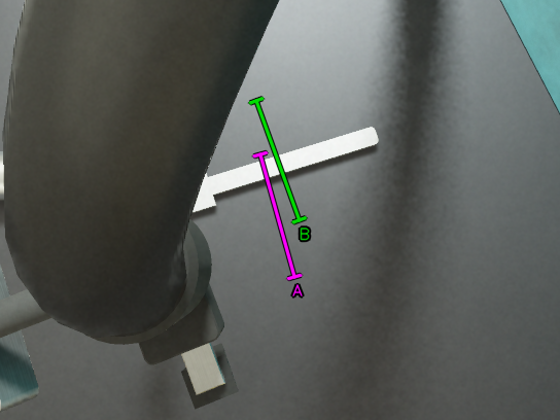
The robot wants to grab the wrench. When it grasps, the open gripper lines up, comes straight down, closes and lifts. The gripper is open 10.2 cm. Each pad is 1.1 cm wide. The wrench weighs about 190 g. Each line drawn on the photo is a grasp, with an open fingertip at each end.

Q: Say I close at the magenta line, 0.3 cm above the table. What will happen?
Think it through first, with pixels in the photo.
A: Open fingertips: (260, 154) and (294, 276)
Way in: clear.
The fingers overlap it by 0.6 cm from their tips.
Width at the pads: 1.4 cm
Once gripped, the pads press on it head-on.
Weight: about 190 g
Center of mass: (264, 169), 0.0 cm horizontally from the middle of where it's gripped
The pads can hold that.
Answer: It's held firmly, and lifts cleanly.
